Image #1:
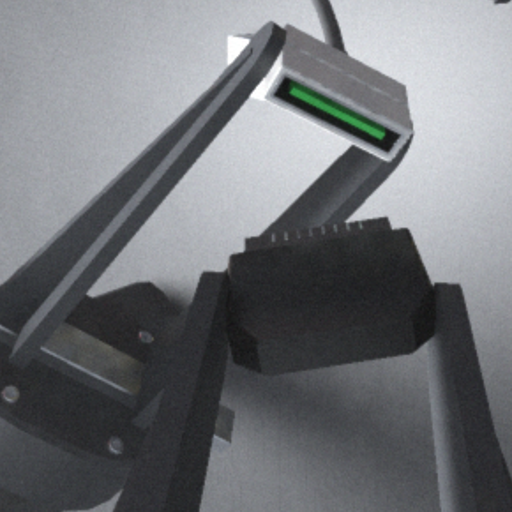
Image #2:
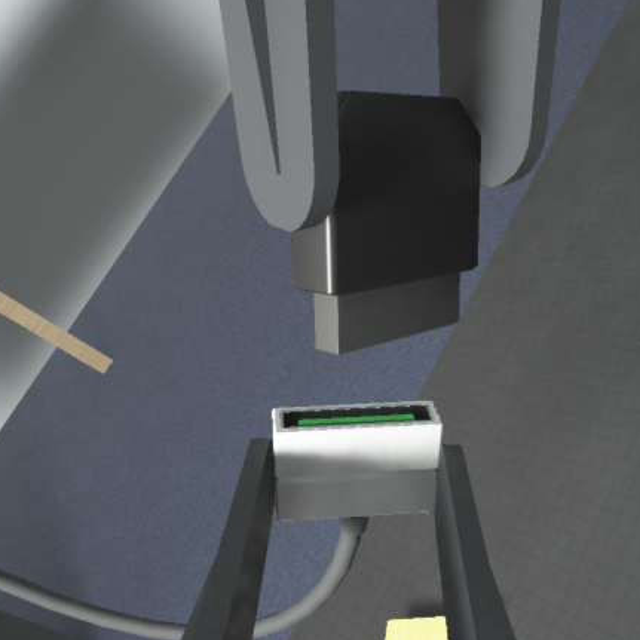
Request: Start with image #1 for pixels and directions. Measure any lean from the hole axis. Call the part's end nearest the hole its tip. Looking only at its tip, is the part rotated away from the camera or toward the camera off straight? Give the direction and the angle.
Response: Away from the camera, 11.3°

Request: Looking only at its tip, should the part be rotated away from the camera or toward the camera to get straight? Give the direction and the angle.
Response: Toward the camera, 11.3°

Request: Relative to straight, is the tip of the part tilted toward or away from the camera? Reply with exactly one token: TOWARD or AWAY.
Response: AWAY

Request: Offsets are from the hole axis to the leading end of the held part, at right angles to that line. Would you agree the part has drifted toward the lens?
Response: No

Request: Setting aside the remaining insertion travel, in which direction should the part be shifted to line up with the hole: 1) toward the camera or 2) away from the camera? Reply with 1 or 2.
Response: 1

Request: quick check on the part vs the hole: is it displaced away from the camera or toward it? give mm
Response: away from the camera, 14.6 mm

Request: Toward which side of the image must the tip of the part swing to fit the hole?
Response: Right

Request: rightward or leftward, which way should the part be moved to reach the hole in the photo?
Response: rightward

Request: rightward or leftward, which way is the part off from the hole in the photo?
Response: leftward

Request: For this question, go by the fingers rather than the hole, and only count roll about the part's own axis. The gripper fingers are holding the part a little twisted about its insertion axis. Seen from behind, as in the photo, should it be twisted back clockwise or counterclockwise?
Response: Clockwise

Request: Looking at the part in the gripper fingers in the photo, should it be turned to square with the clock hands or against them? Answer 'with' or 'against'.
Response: with

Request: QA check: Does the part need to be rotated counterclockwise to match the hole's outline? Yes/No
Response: No

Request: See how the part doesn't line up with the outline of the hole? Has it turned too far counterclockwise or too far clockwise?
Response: counterclockwise
